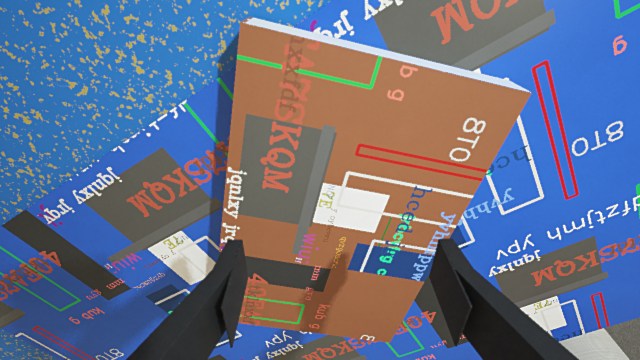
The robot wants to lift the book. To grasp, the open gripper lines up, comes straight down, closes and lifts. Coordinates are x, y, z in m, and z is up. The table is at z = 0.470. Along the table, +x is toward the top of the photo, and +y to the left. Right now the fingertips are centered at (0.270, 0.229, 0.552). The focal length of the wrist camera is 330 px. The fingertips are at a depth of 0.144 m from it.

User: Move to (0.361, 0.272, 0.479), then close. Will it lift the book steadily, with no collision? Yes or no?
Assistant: No

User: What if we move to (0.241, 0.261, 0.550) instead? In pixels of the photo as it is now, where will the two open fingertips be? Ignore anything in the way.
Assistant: (186, 300) and (355, 299)
